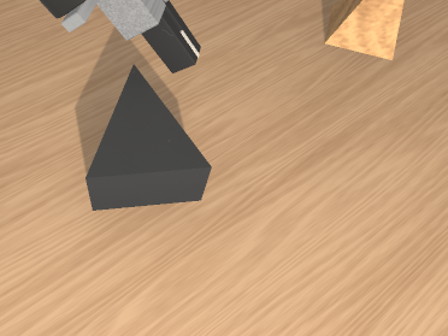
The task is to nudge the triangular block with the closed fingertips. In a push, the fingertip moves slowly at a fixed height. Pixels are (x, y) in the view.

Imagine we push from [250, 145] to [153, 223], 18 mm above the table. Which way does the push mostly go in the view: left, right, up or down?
left

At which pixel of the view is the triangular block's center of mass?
[142, 151]

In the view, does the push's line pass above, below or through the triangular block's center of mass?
Below it

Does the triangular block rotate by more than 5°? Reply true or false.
true
